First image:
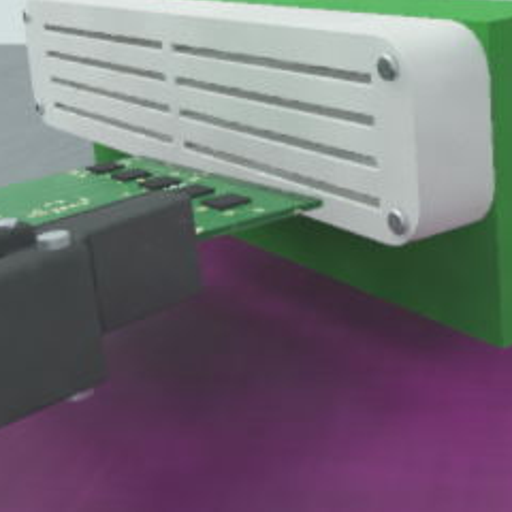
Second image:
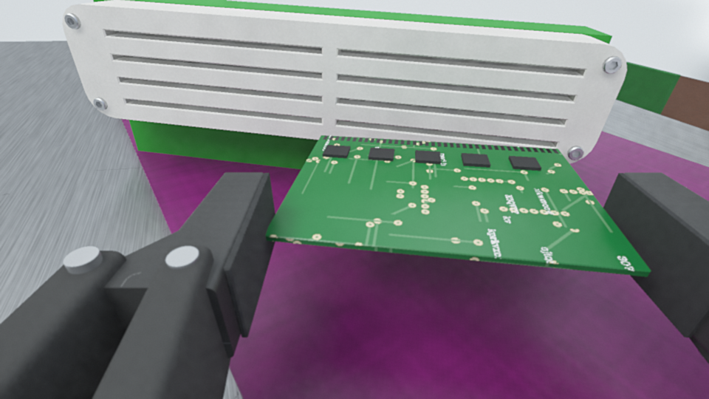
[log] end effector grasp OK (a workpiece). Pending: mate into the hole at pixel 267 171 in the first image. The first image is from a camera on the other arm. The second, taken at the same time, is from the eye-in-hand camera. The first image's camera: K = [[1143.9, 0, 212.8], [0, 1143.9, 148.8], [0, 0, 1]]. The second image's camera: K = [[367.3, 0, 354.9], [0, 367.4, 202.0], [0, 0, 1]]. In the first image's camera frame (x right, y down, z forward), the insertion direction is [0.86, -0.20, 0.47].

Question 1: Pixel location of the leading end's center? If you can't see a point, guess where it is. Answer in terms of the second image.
(434, 143)

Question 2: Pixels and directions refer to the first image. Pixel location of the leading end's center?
(220, 177)

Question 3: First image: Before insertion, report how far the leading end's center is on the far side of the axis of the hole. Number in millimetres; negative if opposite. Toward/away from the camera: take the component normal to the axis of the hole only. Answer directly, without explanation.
3.3

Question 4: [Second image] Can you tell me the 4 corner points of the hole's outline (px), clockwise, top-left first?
(340, 120), (554, 142), (552, 147), (339, 125)

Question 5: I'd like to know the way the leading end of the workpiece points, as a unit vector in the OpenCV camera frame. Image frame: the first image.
[0.86, -0.20, 0.47]

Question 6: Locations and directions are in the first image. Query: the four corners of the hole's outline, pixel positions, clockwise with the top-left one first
(184, 141), (373, 198), (374, 208), (185, 149)

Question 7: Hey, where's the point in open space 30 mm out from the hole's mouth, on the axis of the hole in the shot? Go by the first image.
(146, 201)

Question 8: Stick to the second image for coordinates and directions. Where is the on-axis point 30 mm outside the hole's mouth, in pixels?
(449, 173)

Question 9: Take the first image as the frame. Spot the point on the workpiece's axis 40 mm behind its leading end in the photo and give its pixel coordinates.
(51, 219)

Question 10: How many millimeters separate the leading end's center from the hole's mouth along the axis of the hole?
10.0 mm

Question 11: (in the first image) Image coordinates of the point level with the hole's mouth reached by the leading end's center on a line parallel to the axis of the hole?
(259, 167)

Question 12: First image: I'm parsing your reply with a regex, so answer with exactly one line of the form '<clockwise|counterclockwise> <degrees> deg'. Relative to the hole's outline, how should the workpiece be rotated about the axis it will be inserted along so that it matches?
clockwise 3 deg

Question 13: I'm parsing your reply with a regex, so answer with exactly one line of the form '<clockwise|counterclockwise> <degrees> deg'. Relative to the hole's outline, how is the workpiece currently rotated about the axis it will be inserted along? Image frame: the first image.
counterclockwise 3 deg

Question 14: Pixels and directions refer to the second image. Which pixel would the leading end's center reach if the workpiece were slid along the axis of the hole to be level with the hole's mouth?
(433, 132)

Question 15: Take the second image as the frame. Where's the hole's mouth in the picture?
(443, 133)

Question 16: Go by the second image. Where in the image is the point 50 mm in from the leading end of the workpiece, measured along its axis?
(443, 234)

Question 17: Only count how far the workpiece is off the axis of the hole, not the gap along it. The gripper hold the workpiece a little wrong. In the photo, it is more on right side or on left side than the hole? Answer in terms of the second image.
Left side

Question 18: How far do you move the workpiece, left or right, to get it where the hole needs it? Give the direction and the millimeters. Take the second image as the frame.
3.3 mm right

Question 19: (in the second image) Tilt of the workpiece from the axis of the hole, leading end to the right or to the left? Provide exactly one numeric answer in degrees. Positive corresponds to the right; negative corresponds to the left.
0
